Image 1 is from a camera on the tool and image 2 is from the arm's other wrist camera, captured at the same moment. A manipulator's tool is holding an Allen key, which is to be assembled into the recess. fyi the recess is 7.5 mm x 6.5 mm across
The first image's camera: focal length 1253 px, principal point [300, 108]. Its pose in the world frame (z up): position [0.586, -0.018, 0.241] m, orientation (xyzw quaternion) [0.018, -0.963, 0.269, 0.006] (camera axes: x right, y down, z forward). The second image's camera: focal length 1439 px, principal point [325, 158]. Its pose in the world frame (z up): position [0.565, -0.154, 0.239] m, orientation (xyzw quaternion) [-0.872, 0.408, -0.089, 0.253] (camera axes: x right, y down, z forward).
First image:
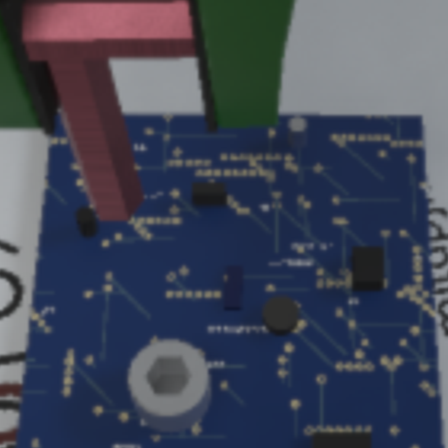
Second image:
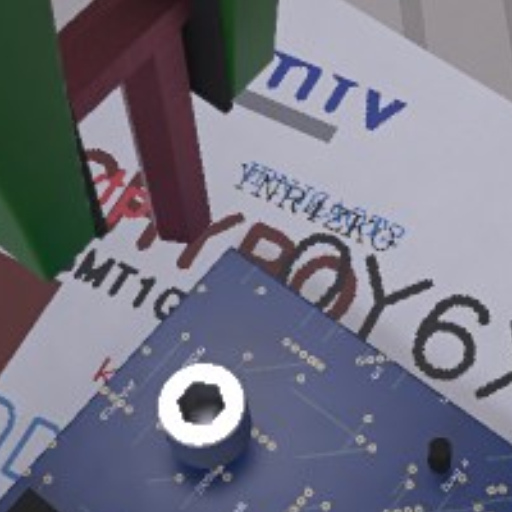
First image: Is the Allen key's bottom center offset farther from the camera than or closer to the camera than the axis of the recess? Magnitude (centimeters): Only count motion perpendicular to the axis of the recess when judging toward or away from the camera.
0.4 cm farther
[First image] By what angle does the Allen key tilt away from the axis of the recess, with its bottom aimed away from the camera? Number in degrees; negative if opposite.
-1
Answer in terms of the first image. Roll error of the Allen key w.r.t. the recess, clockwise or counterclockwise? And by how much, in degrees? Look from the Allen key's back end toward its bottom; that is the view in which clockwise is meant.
0 degrees
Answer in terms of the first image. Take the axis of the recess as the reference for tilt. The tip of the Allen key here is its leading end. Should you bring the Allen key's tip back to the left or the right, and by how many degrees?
The left, 2°
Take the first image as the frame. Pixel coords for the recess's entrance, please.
[168, 376]
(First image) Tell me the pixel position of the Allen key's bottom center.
[117, 201]
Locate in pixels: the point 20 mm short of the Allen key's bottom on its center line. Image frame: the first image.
[91, 115]
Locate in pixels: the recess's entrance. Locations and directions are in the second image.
[201, 403]
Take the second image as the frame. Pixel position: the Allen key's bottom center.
[181, 220]
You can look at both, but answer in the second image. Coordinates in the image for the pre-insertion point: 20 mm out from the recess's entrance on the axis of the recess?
[181, 346]
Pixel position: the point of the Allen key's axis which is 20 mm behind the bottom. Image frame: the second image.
[161, 118]
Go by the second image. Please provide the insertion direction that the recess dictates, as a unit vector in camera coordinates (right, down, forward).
[0.05, 0.52, 0.86]
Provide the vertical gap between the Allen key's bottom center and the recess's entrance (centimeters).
5.4
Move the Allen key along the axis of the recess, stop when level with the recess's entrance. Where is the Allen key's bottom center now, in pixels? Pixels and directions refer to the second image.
[233, 403]
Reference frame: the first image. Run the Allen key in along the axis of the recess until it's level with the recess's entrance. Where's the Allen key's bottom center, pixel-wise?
[151, 354]
